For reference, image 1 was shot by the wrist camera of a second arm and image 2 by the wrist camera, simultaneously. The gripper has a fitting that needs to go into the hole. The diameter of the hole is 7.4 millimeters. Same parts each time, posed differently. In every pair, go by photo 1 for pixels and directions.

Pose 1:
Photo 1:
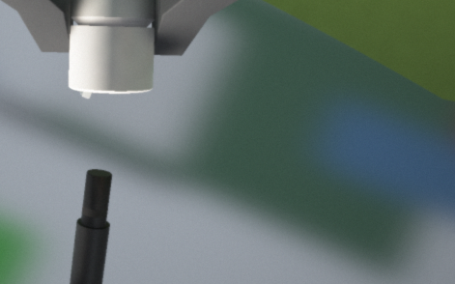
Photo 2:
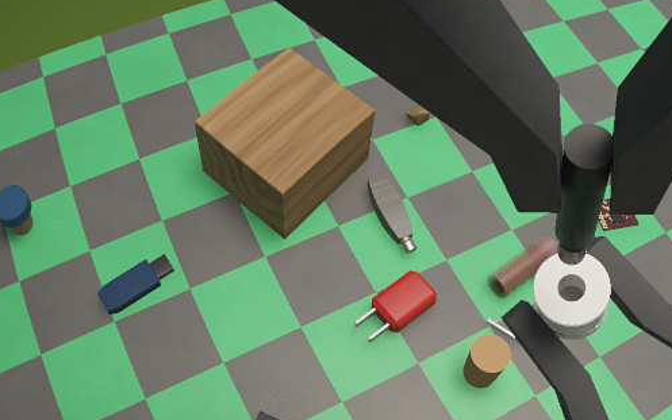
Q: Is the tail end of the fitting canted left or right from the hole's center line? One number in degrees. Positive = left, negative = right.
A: 5.4
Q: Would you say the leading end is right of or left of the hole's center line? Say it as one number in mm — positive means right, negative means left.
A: -2.2
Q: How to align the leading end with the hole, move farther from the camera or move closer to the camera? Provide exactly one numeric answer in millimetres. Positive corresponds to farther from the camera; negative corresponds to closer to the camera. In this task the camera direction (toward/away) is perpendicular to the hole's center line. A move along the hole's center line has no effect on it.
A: -2.3
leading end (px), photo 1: [99, 172]
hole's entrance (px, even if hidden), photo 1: [110, 88]

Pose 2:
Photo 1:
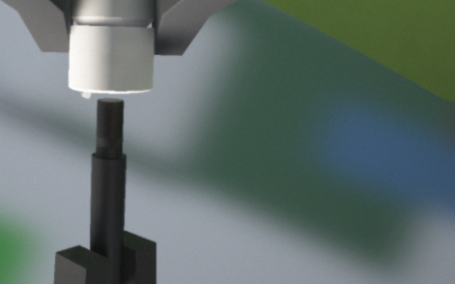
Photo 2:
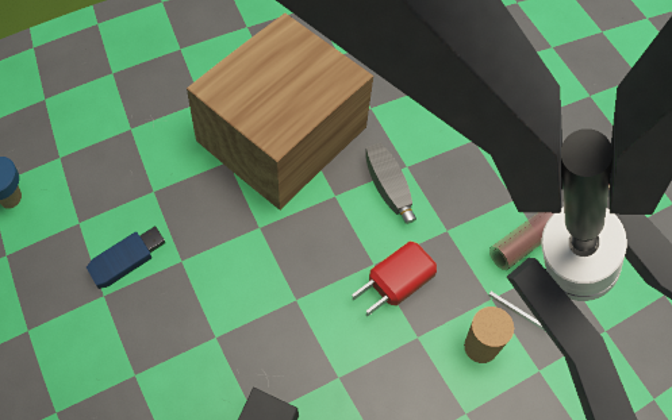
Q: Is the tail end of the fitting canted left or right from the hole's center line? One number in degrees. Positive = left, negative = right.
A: 0.0
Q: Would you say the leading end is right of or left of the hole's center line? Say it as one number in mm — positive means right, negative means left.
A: 0.0
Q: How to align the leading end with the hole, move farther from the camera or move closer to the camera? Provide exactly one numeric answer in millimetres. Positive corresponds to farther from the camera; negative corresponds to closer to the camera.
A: 0.0
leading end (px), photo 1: [110, 99]
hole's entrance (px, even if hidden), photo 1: [110, 88]

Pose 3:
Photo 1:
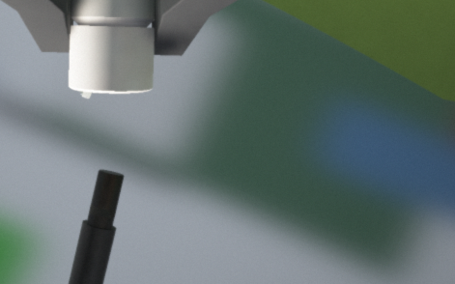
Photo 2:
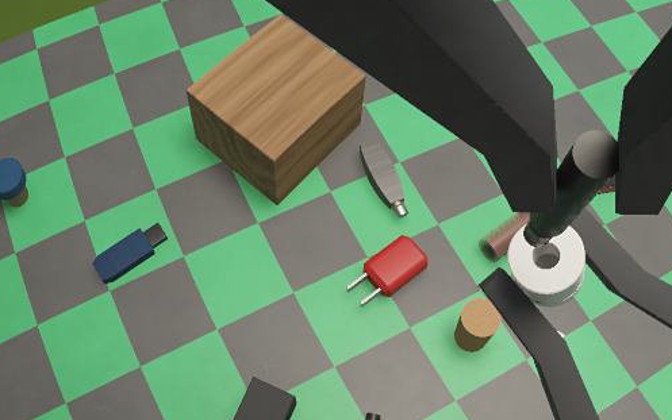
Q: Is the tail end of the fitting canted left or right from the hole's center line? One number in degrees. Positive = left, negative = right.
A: 11.1
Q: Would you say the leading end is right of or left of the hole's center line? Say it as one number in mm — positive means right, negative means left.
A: 0.7
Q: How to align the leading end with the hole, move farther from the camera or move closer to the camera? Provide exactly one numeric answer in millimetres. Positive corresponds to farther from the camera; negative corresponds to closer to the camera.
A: -1.0
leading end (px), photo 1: [111, 172]
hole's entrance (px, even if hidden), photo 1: [110, 88]
